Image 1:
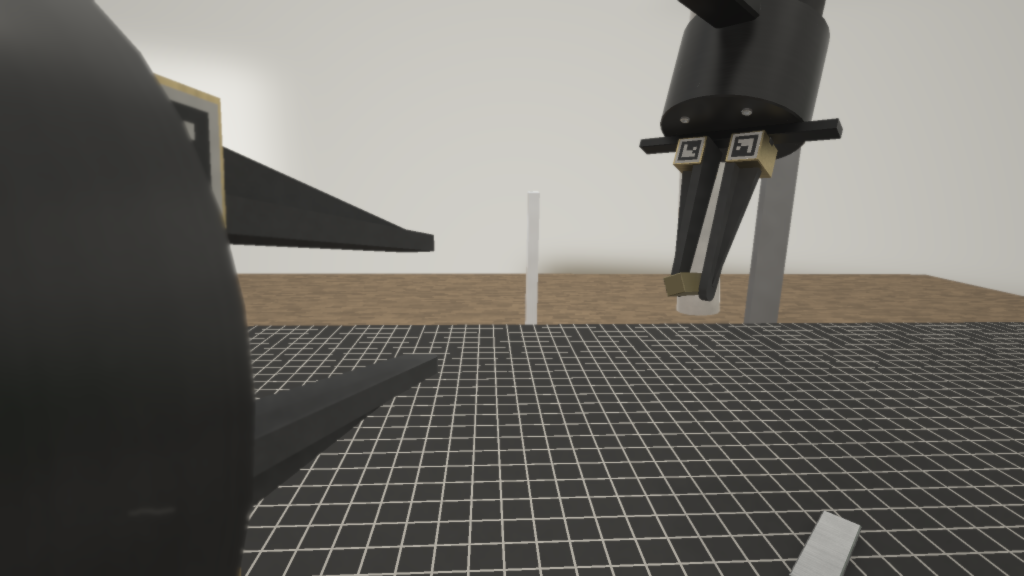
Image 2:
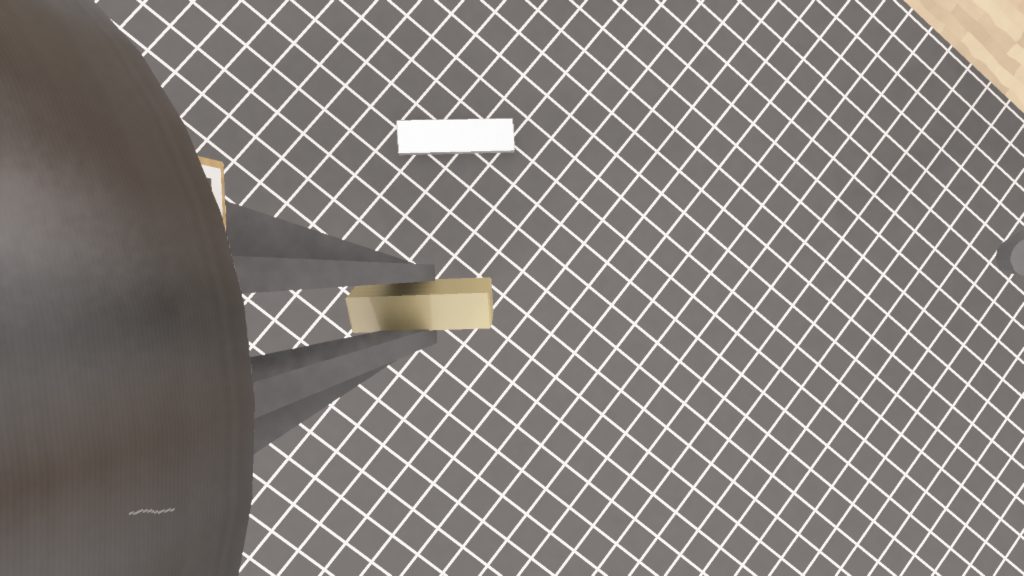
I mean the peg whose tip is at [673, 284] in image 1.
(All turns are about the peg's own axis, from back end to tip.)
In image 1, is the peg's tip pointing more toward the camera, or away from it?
toward
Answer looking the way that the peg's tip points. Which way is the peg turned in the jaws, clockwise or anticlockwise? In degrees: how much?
clockwise, 22 degrees
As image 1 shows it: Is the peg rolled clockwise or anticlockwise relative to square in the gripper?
anticlockwise
